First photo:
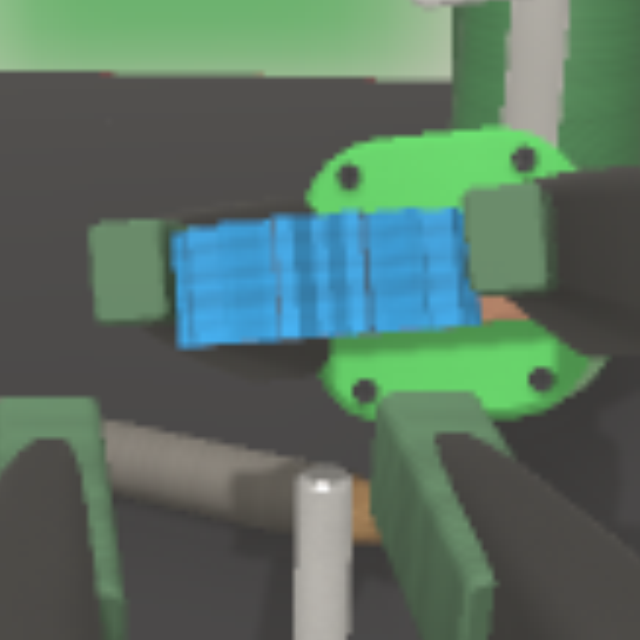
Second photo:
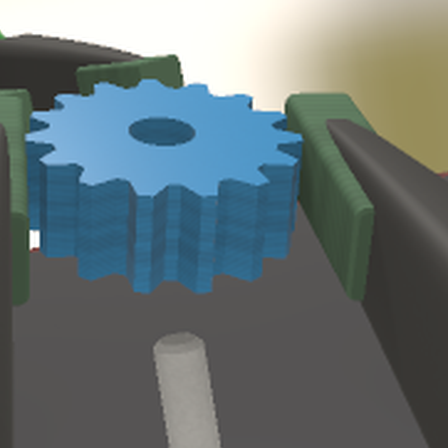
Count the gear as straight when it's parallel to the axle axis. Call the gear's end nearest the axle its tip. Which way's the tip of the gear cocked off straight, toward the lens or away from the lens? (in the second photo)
Away
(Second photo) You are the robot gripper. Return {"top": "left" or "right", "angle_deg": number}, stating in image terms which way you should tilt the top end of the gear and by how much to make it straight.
{"top": "left", "angle_deg": 10}
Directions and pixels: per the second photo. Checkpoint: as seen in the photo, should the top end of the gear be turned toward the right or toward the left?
left
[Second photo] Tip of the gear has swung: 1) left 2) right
1
